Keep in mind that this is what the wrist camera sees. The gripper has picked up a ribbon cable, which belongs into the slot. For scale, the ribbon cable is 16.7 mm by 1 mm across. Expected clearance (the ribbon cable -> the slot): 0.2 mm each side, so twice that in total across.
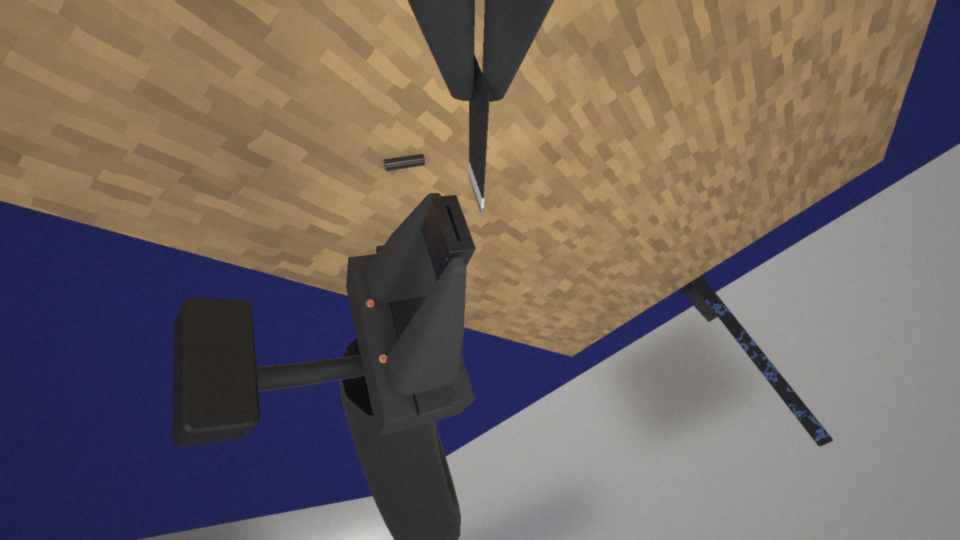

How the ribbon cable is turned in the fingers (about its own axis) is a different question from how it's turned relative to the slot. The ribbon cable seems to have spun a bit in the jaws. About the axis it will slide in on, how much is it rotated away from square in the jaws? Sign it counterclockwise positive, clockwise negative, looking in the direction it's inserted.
17°

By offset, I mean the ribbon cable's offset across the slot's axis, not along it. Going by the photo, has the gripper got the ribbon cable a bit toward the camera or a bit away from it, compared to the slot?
A bit away from the camera, 3 mm.

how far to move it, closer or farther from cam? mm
closer, 3 mm

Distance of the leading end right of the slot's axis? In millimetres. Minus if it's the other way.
4

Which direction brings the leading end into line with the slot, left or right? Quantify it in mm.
Left, 4 mm

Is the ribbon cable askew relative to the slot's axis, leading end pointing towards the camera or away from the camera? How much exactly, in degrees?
Away, 11°

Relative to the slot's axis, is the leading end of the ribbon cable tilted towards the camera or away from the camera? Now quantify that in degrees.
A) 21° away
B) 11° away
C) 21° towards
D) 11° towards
B

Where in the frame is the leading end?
x=475, y=195

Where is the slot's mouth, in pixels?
x=453, y=222

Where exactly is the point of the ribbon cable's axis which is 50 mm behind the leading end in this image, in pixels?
x=478, y=88

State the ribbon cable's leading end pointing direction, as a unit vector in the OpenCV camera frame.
[-0.02, 0.42, 0.91]

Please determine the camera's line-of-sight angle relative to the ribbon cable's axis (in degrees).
34°

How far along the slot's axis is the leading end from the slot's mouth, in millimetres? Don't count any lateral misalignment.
16 mm

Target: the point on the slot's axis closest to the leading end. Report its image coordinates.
x=463, y=196

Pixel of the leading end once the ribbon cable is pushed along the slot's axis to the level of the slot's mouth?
x=464, y=221
